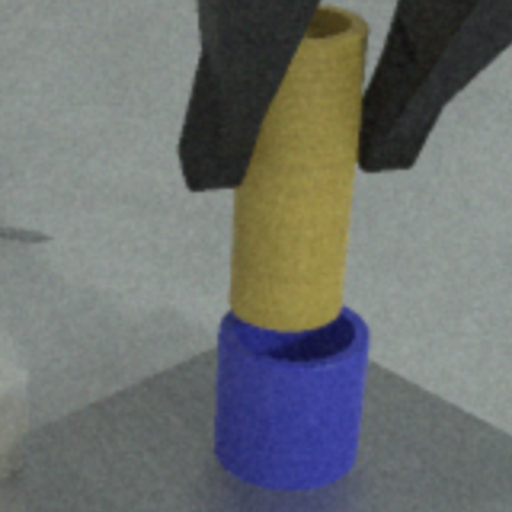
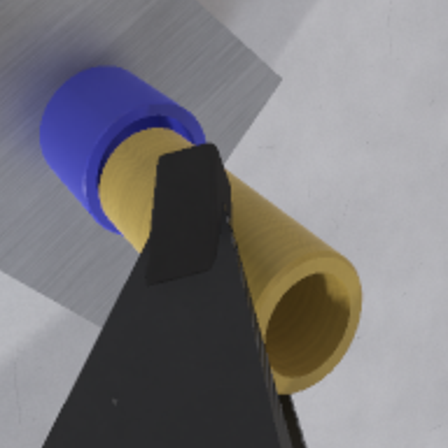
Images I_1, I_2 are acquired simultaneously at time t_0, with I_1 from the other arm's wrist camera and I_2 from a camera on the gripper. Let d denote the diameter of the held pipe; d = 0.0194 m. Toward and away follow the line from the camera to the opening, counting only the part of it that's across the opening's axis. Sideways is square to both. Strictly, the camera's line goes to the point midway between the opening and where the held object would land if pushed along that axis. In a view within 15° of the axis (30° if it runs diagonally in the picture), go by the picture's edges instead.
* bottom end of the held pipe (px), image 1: (285, 302)
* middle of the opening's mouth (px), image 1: (294, 329)
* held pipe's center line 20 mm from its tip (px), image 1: (292, 195)
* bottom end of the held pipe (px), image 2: (148, 179)
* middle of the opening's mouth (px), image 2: (148, 169)
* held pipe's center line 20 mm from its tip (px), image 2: (202, 228)
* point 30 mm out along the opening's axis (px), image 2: (229, 240)
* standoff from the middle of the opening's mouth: 7.3 mm
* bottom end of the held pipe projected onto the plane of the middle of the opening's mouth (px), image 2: (131, 164)
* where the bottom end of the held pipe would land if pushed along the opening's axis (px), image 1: (282, 338)
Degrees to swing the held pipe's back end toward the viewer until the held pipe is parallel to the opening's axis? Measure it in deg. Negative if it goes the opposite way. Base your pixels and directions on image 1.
0
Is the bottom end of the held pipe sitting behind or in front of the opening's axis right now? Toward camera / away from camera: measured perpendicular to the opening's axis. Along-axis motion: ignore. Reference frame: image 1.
in front
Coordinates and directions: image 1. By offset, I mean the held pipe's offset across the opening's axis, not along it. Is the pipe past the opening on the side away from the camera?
No
